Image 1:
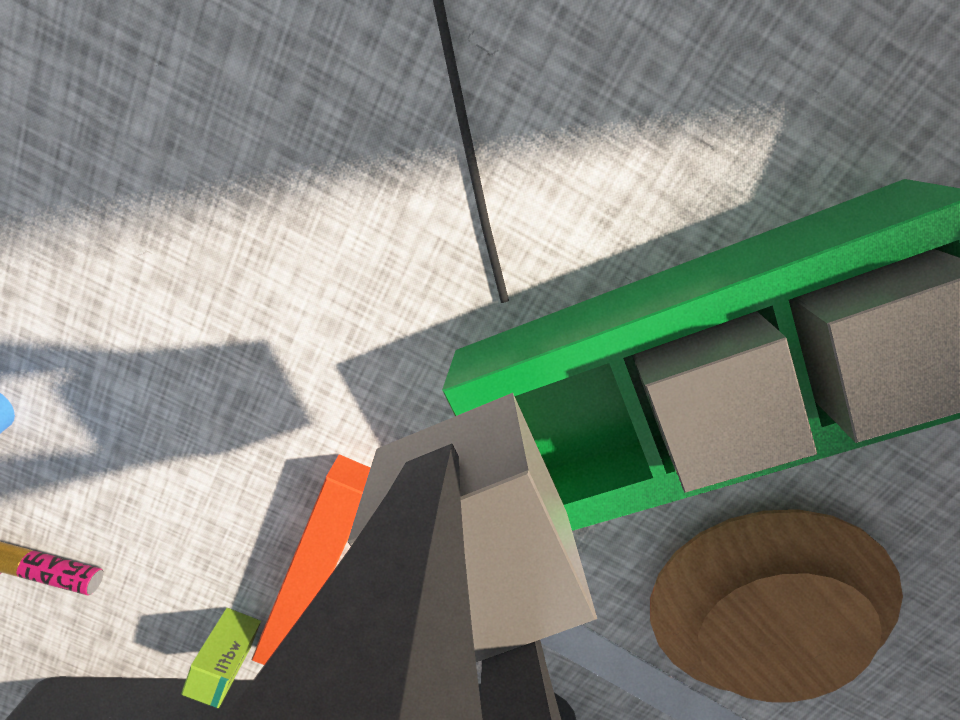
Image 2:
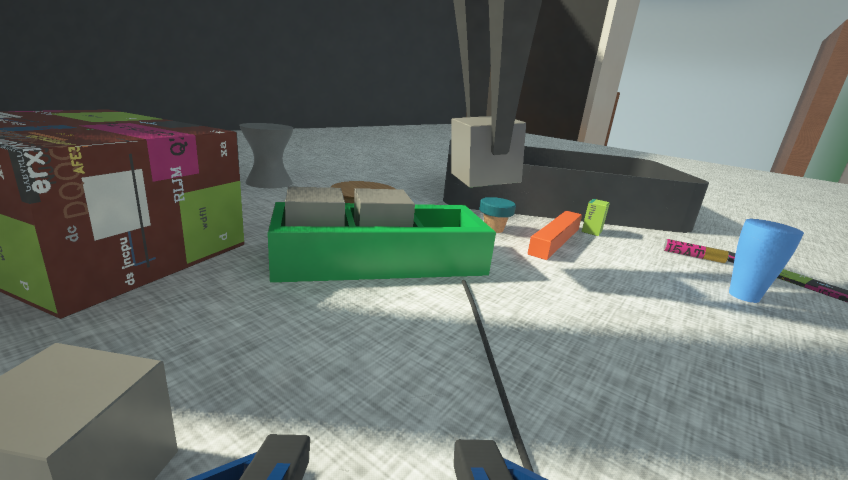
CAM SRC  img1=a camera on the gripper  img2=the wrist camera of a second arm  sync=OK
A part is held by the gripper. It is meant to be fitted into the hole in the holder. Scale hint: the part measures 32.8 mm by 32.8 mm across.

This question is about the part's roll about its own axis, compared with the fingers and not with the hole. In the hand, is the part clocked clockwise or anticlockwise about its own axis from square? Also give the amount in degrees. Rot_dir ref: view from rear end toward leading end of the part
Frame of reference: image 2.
0 degrees
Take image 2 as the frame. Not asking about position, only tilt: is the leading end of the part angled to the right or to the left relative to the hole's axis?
right
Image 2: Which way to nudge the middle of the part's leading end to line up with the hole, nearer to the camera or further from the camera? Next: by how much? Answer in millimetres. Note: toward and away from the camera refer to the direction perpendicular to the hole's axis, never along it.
further, 8.6 mm
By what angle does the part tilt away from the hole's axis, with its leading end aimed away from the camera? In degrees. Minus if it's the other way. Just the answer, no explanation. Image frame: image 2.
4
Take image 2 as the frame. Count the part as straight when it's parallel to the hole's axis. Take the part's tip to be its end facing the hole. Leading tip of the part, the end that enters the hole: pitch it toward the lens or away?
Toward the lens
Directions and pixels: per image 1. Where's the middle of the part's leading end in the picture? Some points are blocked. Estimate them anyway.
[473, 480]
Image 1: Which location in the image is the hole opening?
[566, 444]
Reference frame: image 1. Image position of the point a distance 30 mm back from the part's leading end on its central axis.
[475, 566]
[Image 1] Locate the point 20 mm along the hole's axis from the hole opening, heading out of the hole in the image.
[570, 485]
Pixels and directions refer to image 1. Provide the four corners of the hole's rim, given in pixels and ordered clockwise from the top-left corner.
[477, 409], [609, 362], [653, 478], [528, 515]
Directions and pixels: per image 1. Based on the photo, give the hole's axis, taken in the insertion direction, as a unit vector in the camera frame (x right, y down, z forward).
[0.09, -0.38, 0.92]
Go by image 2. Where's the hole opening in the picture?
[444, 217]
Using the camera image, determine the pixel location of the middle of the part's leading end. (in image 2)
[485, 177]
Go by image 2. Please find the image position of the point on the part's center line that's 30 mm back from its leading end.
[486, 128]
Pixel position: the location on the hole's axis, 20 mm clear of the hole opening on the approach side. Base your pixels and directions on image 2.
[447, 188]
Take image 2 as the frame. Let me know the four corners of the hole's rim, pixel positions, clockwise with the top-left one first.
[410, 208], [461, 209], [481, 226], [424, 226]
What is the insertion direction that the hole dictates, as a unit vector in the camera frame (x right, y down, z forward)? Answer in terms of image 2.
[-0.09, 0.93, 0.36]
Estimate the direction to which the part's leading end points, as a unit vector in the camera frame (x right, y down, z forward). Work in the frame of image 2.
[0.02, 0.91, 0.41]
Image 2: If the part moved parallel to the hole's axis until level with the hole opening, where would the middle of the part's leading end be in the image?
[477, 225]
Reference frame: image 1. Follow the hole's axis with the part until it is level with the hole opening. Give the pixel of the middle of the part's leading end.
[484, 415]
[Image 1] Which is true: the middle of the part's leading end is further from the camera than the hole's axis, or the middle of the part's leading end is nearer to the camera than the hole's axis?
nearer
